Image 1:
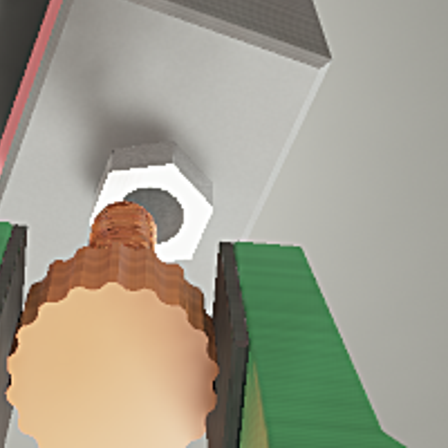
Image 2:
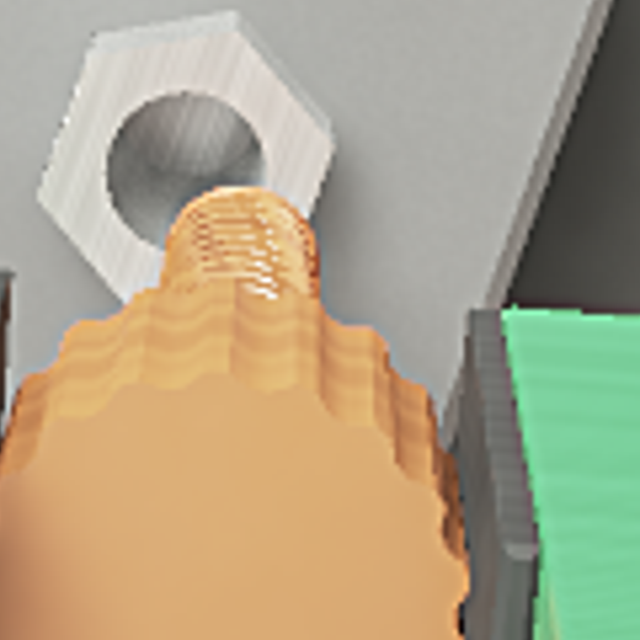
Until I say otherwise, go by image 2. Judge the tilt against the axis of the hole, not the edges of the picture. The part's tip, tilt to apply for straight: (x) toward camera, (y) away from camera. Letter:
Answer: y

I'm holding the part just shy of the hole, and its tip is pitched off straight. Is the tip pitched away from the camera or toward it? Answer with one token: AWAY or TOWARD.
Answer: TOWARD

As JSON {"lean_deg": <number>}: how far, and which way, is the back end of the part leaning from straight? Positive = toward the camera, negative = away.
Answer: {"lean_deg": -9}

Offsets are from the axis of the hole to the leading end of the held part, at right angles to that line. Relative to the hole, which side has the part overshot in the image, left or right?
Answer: Right

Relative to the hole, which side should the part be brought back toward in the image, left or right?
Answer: Left

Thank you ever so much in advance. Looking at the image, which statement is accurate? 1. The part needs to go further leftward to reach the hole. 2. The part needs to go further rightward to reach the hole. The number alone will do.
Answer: 1

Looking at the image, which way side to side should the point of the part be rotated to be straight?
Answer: Left

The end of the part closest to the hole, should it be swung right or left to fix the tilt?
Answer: It should be swung left.

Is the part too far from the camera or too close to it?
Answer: Too far from the camera, by 3.0 mm.
